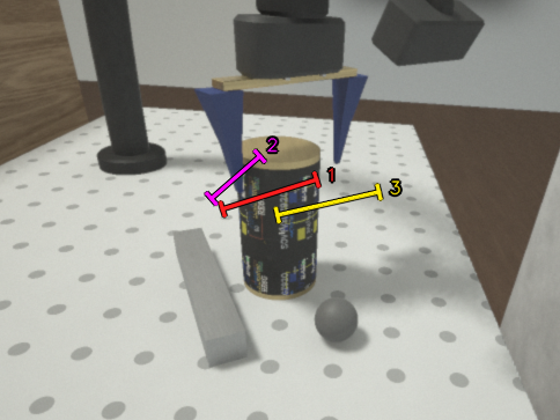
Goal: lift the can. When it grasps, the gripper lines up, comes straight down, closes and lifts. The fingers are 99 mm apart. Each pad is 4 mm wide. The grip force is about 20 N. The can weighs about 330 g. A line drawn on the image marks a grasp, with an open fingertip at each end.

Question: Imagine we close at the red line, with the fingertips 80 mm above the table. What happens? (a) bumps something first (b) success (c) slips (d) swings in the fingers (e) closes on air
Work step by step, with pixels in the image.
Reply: Open fingertips: [222, 209] and [316, 179]
Way in: clear.
The fingers overlap it by 42 mm from their tips.
Width at the pads: 64 mm
Once gripped, the pads press on it about 10° from head-on.
Weight: about 330 g
Center of mass: [279, 219], 11 mm horizontally from the middle of where it's gripped
The pads can hold that.
Answer: b
